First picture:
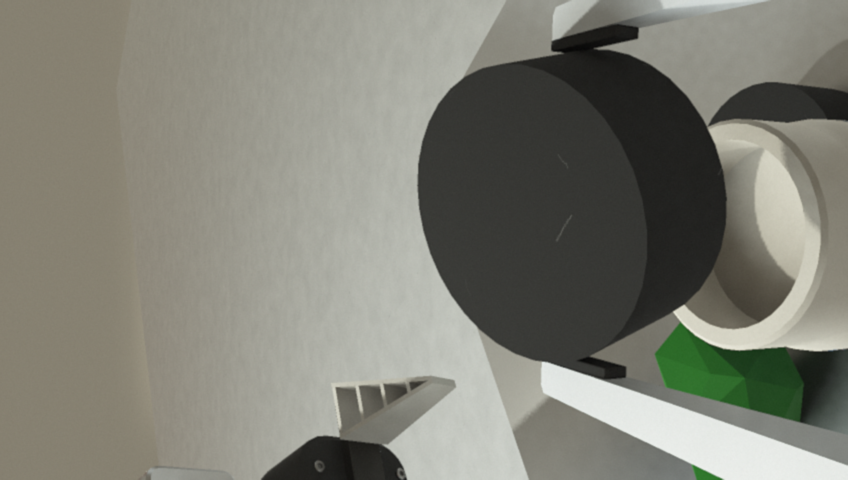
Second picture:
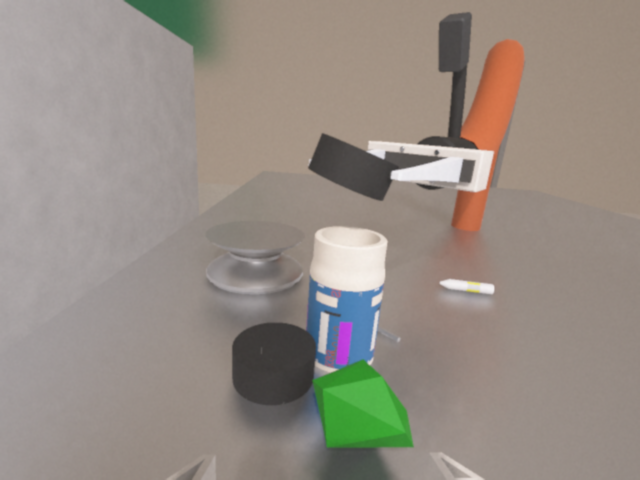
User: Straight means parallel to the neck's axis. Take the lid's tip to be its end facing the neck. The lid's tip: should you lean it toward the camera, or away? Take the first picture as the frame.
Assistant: toward
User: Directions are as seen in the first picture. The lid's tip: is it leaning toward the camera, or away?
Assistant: away
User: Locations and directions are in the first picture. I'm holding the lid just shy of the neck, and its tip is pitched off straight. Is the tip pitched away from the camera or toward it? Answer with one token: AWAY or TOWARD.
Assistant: AWAY
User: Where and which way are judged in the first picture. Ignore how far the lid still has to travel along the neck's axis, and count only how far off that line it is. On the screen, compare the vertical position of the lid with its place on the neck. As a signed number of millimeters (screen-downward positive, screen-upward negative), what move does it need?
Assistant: +9.0 mm
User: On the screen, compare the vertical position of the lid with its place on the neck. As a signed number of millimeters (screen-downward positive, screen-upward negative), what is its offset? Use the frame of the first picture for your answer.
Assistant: -9.0 mm
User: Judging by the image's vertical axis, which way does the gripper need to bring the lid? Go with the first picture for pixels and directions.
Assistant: Down
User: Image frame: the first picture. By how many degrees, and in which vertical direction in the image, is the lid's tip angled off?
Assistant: 14° up
